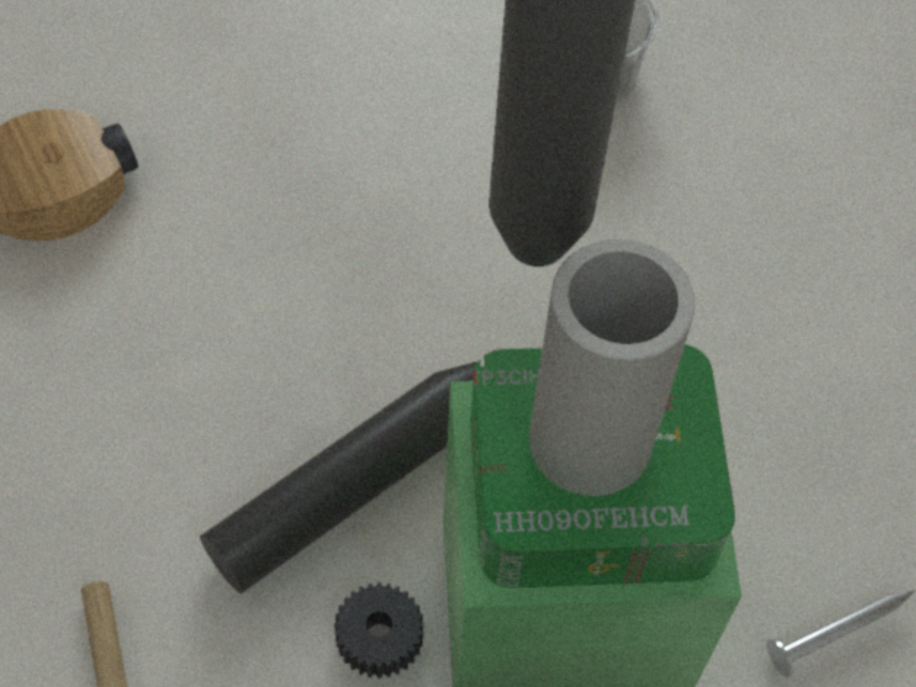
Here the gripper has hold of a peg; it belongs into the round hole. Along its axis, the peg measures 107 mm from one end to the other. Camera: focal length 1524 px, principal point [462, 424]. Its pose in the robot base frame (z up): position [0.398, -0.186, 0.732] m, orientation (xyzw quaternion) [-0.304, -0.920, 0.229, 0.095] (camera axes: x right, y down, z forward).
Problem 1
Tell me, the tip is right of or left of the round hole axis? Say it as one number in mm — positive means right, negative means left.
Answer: -20.3
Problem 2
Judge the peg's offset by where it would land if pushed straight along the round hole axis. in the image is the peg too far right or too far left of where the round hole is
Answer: too far left
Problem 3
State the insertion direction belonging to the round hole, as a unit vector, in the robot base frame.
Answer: [0.00, 0.00, -1.00]
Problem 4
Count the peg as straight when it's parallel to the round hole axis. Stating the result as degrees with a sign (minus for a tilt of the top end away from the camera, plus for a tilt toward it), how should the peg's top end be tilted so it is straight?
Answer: -2.1°
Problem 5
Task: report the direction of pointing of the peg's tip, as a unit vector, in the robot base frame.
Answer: [-0.03, -0.03, -1.00]
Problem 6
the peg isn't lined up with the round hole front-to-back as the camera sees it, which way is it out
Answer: back, away from the camera
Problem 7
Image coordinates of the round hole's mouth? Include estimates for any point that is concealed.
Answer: [623, 297]
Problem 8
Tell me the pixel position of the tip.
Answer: [537, 240]
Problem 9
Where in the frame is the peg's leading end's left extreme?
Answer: [506, 235]
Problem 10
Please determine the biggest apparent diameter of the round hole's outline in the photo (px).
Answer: 111
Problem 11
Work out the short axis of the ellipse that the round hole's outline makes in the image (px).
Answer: 91
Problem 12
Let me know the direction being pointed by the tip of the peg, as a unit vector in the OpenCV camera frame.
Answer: [-0.03, 0.45, 0.89]
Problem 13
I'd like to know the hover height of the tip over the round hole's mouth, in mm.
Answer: 0.4
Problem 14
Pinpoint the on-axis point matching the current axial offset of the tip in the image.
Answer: [623, 296]
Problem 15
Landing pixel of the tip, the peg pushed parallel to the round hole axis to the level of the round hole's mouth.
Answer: [537, 241]
